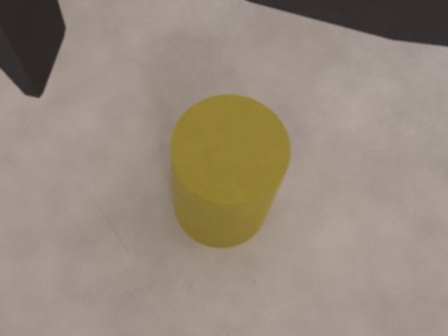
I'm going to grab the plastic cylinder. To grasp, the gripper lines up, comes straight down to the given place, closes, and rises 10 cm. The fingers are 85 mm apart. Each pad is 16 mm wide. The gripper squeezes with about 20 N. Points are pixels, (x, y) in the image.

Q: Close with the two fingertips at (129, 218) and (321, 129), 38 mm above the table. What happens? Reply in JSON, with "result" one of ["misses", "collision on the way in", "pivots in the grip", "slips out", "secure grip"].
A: {"result": "secure grip"}
